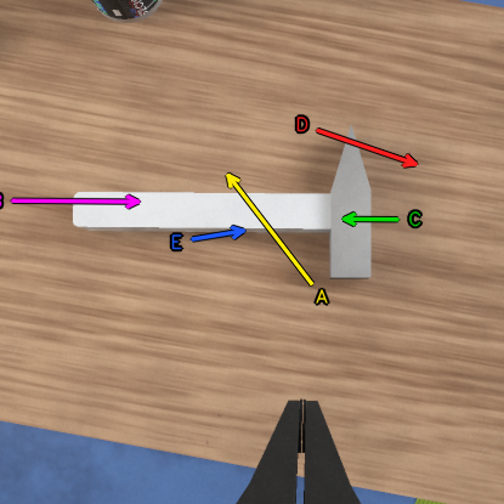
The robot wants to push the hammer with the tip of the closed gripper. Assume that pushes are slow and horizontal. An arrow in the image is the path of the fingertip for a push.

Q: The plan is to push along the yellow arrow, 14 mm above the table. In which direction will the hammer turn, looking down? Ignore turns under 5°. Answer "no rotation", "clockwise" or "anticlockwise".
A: clockwise
